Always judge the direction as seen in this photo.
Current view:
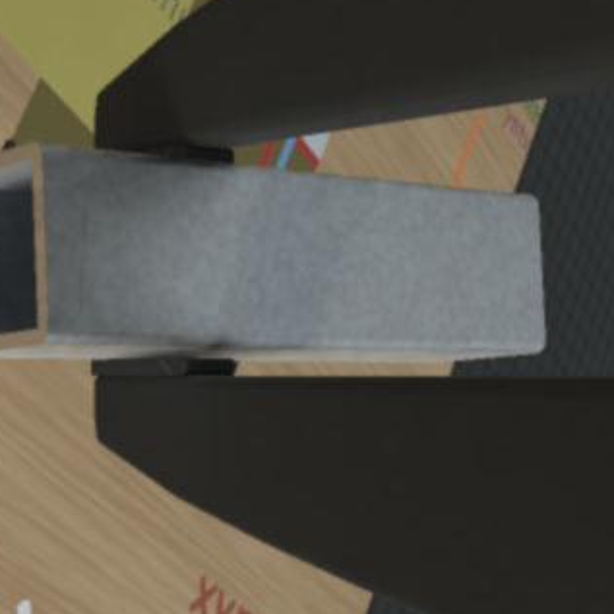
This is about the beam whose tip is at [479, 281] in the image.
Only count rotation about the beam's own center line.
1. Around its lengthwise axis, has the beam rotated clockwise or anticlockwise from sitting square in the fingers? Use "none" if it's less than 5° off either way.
none

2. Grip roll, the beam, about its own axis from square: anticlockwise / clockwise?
Anticlockwise

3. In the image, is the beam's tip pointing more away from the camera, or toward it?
Away
